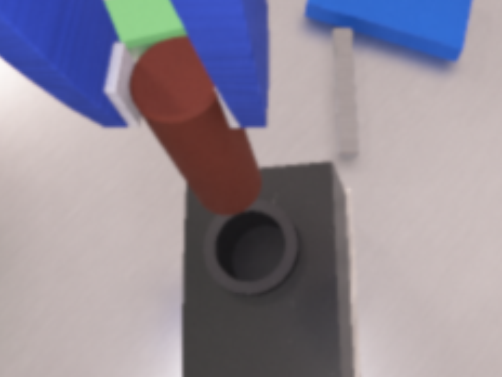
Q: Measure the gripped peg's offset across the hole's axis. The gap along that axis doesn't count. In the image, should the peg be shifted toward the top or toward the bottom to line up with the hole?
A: Toward the bottom
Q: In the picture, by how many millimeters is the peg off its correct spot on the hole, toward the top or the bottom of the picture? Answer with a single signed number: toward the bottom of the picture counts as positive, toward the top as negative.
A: -10.2 mm
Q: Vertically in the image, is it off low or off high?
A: High
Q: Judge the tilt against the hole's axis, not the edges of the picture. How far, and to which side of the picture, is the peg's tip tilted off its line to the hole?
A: 8° to the left
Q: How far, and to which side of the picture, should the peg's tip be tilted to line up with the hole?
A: 8° to the right
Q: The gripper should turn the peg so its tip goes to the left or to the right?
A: So the tip goes to the right.
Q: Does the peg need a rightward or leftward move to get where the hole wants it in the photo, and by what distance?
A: Leftward, 2.6 mm
